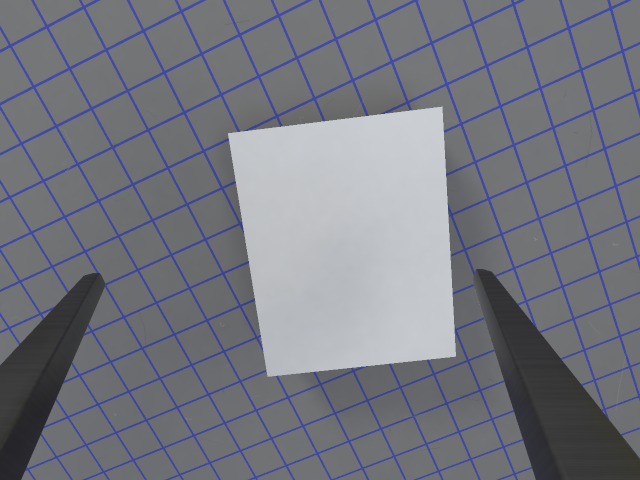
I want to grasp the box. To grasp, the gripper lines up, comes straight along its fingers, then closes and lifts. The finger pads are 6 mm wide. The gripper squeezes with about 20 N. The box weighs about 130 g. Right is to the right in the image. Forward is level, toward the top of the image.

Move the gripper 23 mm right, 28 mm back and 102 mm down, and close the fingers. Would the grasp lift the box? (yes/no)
yes
